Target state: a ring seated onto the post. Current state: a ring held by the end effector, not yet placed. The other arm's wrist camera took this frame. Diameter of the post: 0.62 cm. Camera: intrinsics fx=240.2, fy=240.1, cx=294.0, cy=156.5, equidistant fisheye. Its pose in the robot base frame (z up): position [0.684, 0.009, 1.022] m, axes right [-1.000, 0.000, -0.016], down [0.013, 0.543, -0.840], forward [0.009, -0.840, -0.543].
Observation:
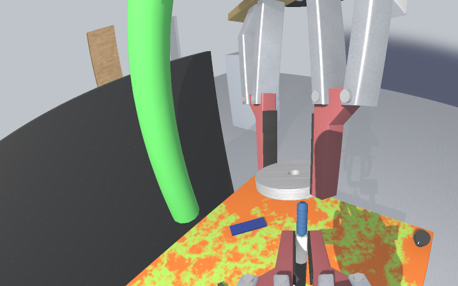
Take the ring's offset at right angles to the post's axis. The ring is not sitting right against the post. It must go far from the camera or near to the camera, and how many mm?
Far from the camera, by 2.2 mm.

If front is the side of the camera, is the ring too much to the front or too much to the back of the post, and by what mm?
Too much to the front, 2.2 mm.

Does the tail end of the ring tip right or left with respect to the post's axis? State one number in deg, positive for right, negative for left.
-5

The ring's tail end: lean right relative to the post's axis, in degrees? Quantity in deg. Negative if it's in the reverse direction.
-5

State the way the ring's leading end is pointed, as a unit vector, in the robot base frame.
[-0.06, 0.27, -0.96]

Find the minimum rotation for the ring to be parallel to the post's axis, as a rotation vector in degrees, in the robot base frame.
[5, -5, -2]

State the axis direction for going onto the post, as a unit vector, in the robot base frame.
[0.02, 0.35, -0.94]

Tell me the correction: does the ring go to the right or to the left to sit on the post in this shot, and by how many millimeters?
To the right, 4.1 millimeters

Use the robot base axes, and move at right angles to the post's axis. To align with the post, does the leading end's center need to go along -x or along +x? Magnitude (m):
-x, 0.0041 m

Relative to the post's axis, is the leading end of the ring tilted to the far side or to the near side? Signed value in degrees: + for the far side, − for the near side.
+5

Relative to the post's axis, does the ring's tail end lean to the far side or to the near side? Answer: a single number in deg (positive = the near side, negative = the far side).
+5
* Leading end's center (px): (295, 182)
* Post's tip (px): (302, 202)
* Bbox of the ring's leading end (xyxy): [256, 169, 334, 200]
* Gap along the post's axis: 0.0122 m
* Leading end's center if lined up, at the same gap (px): (302, 181)
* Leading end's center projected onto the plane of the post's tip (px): (294, 203)
